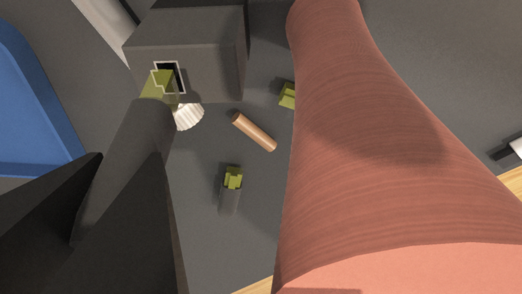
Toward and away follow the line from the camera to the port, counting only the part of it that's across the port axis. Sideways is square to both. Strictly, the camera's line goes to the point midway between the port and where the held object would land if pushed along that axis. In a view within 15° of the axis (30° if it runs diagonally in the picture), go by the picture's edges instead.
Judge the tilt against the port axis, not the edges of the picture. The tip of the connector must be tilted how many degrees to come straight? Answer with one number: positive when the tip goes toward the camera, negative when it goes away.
-7.4°
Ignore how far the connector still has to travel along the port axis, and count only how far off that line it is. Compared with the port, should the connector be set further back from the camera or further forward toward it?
Further back
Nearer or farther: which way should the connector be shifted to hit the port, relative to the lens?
Farther
